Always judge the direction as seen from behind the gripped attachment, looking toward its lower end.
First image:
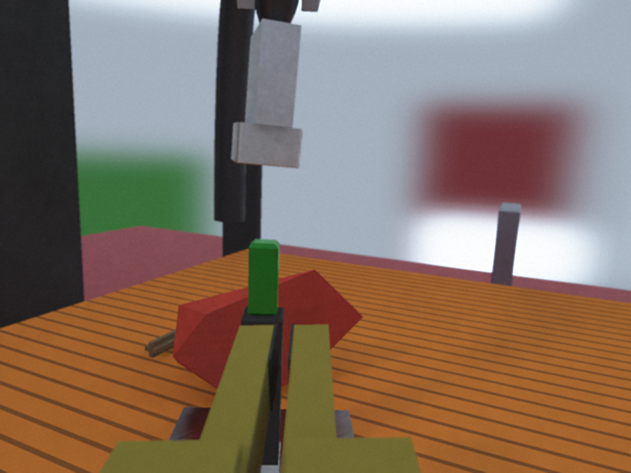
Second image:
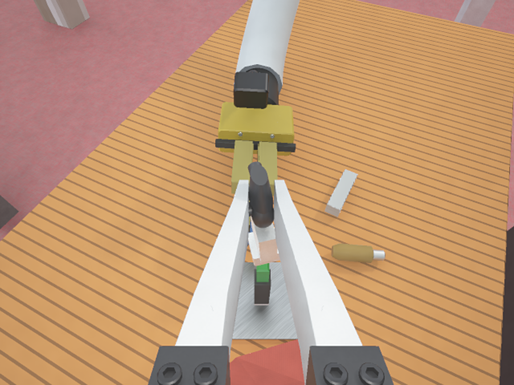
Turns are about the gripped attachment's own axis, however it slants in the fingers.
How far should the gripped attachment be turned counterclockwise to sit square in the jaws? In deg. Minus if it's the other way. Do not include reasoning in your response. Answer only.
-13
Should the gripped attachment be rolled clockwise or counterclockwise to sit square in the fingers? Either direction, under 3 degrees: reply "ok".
Clockwise
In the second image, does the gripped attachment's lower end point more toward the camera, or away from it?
Away
